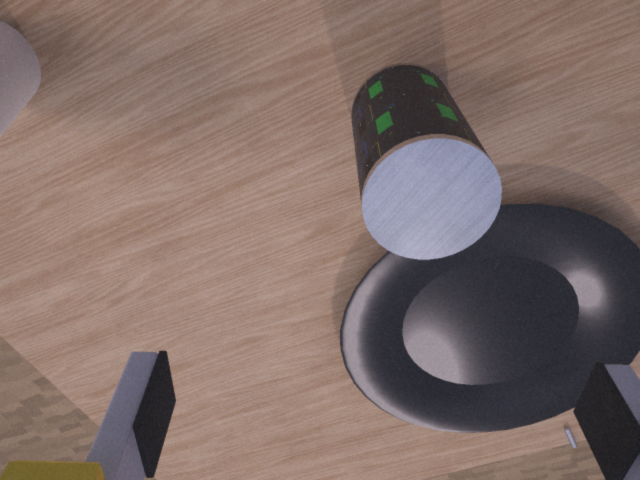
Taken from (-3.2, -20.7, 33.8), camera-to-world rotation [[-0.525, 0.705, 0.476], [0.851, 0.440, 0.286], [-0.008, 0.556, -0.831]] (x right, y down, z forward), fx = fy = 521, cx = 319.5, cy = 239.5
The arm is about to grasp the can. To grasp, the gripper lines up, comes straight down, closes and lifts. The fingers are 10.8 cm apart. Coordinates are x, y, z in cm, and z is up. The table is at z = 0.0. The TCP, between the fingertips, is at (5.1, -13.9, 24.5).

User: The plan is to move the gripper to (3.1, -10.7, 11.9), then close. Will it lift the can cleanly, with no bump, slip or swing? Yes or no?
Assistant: Yes

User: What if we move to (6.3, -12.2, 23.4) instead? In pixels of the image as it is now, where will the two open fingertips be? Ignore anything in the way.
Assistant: (217, 390) and (576, 399)

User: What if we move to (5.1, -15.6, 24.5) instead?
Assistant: (108, 350) and (535, 362)

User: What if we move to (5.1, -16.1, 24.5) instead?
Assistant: (89, 343) and (520, 355)
